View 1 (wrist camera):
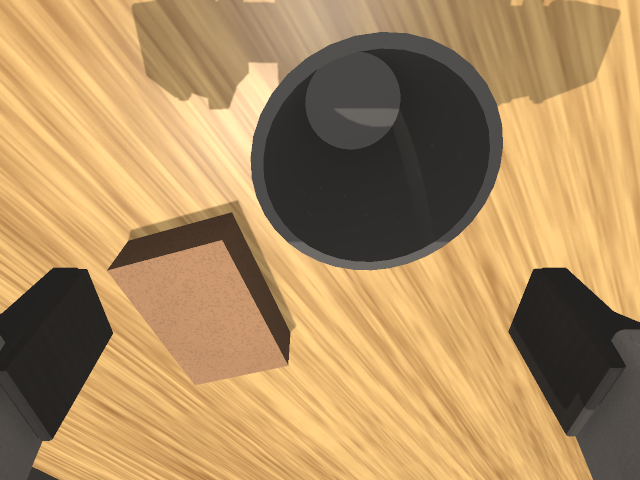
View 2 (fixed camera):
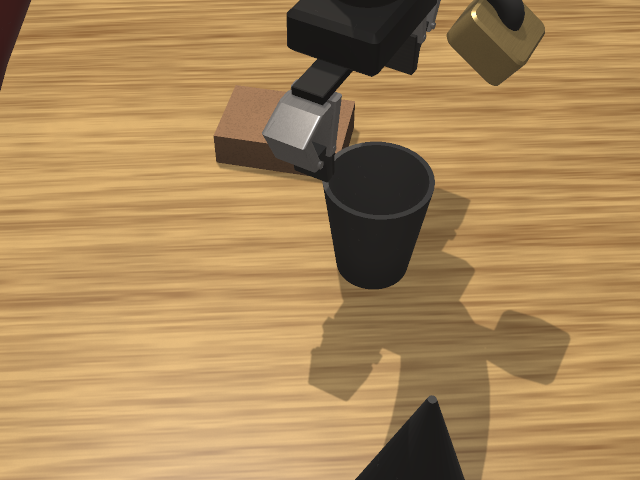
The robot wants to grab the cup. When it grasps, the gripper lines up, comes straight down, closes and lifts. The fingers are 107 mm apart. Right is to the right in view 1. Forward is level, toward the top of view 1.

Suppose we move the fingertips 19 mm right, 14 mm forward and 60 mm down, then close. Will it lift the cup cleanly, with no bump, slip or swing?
Yes

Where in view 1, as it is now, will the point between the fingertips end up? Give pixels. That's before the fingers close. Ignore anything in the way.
(364, 160)

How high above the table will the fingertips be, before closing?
46 mm

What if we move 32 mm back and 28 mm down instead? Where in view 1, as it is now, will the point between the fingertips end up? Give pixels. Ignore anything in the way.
(313, 312)

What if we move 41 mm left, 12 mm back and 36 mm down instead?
(196, 257)

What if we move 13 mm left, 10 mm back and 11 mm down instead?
(268, 301)

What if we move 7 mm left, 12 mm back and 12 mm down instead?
(289, 303)

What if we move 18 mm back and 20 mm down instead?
(313, 300)

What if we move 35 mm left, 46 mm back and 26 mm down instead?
(221, 346)

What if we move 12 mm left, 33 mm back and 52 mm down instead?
(285, 275)
